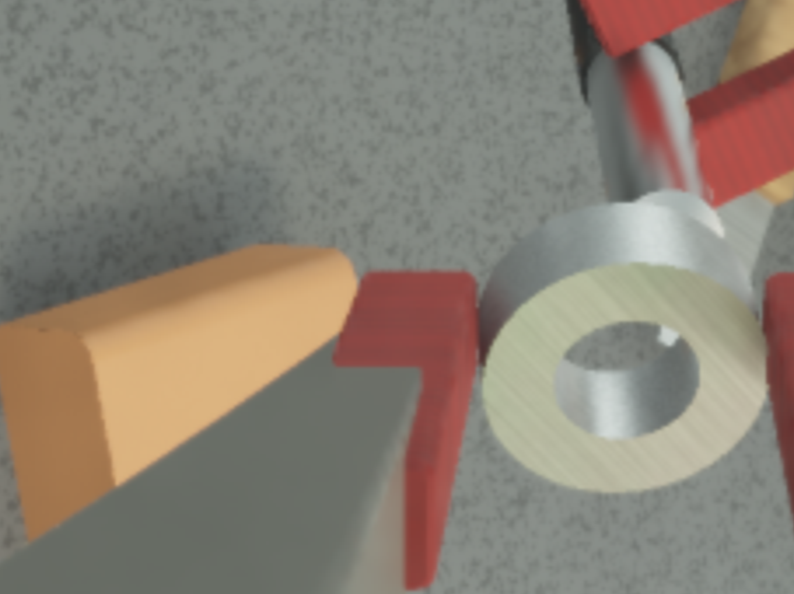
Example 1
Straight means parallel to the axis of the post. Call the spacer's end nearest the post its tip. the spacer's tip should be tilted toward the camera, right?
no
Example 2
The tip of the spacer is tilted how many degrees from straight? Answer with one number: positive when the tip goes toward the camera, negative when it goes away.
+11°
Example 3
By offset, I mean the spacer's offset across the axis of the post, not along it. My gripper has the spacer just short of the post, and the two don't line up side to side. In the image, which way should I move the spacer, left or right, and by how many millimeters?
Right, 5 mm
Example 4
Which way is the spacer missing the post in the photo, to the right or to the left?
It's missing it to the left.
